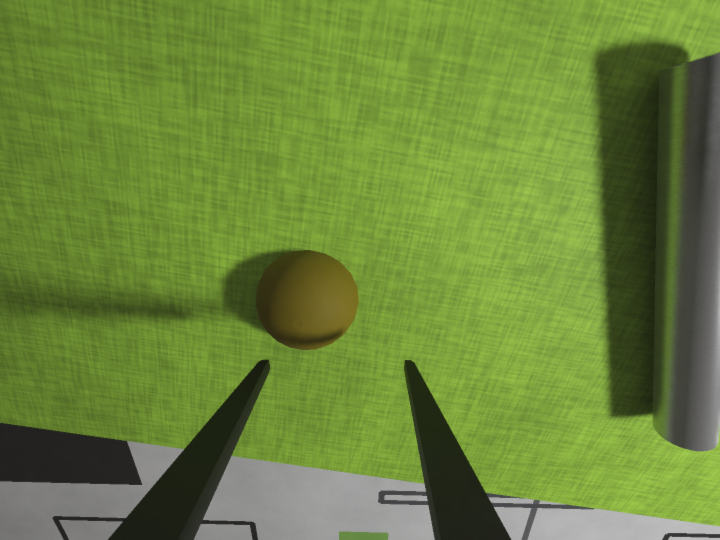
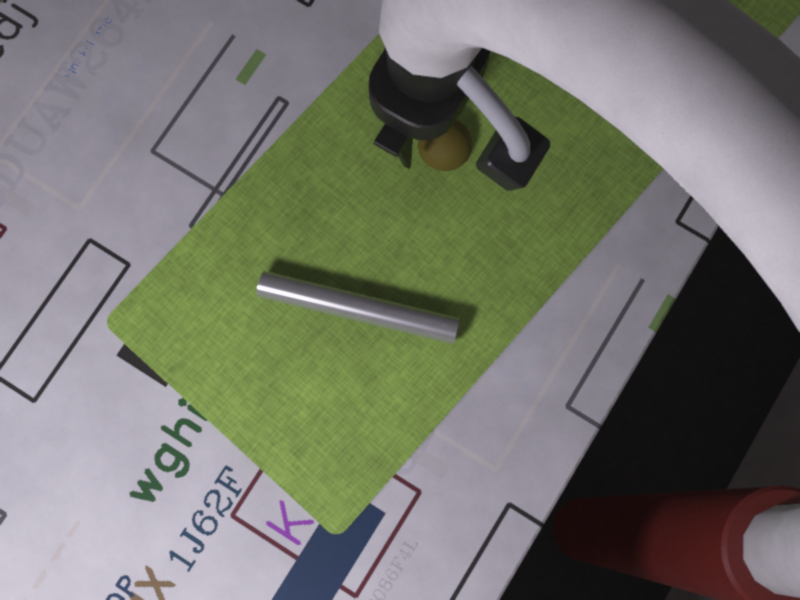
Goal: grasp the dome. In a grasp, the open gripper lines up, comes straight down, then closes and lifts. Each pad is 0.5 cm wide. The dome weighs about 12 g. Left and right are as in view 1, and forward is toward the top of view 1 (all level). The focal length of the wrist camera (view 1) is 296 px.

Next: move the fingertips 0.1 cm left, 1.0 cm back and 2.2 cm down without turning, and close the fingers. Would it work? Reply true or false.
false

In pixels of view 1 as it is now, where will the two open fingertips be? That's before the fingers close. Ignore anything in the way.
(286, 349) and (395, 350)

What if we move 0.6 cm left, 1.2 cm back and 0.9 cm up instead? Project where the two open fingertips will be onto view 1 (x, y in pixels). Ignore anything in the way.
(247, 410) and (387, 411)

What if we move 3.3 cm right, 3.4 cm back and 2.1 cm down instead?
(365, 398) and (469, 399)
